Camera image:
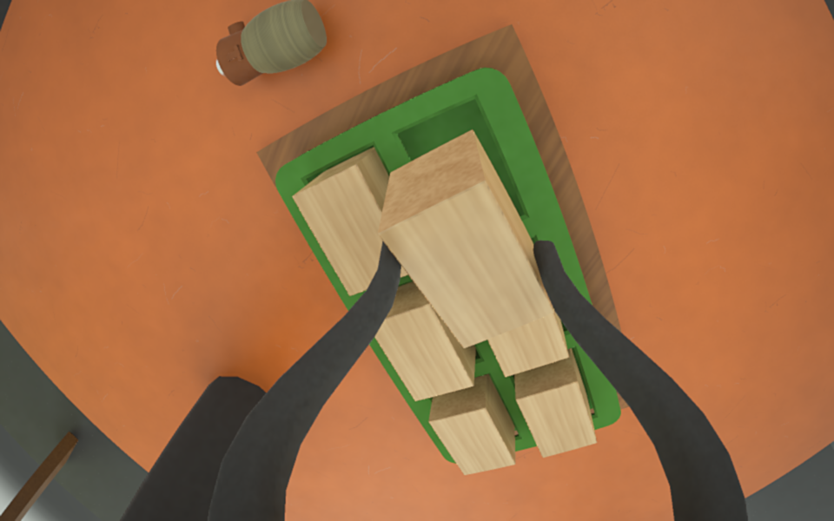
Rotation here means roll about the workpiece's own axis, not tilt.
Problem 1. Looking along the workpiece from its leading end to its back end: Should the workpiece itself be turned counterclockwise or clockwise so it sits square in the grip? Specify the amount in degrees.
counterclockwise, 31.0°

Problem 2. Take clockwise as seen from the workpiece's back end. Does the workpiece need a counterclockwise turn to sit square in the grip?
no

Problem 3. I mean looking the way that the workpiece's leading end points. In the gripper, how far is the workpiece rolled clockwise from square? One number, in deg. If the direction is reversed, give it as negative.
-31.0

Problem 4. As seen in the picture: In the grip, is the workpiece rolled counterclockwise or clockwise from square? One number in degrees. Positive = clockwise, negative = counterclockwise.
-31.0
